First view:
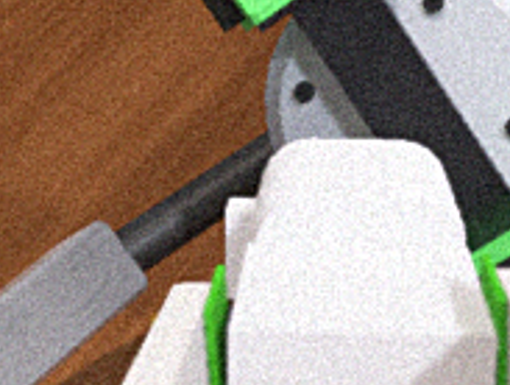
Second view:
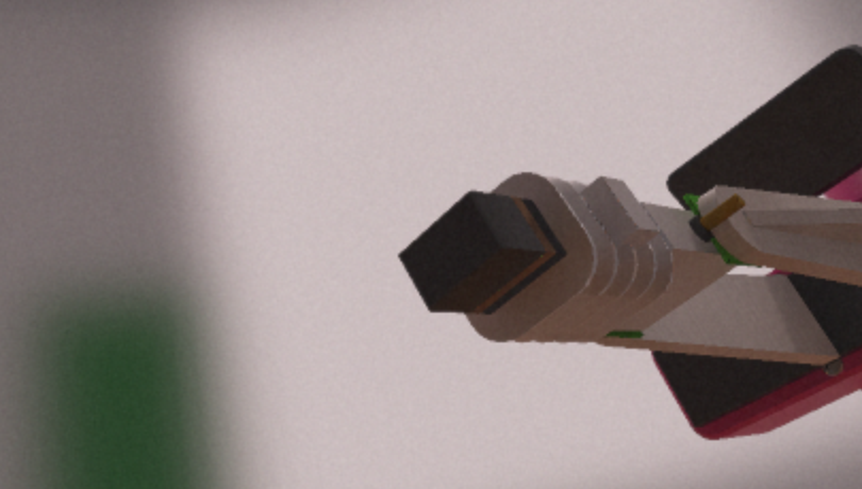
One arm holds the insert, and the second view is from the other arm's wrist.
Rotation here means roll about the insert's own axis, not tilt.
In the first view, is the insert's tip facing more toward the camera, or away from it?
Away
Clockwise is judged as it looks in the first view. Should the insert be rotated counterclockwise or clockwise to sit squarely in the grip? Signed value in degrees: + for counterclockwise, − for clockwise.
4
